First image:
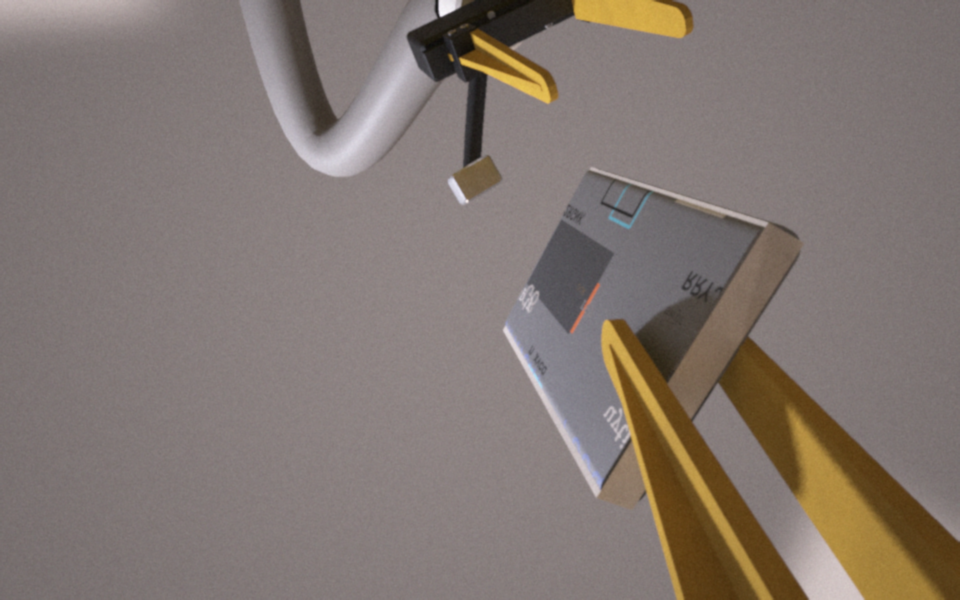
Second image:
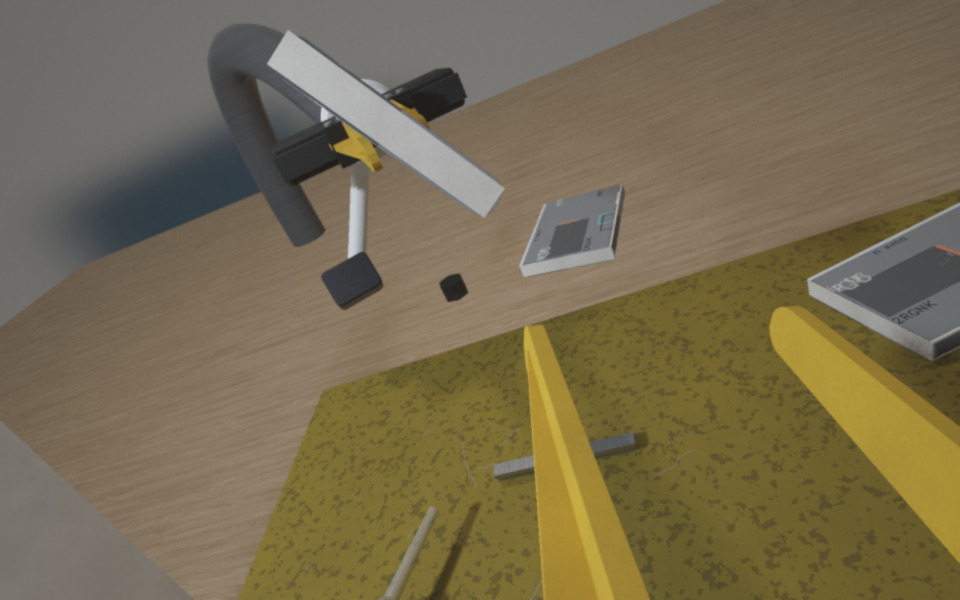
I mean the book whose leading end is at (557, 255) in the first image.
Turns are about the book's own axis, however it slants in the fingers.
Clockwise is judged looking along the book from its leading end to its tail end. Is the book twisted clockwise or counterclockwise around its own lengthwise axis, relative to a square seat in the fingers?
Counterclockwise
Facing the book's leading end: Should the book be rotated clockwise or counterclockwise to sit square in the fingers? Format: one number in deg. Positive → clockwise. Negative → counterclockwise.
30
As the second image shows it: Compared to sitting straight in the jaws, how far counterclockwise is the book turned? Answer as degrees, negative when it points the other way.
30
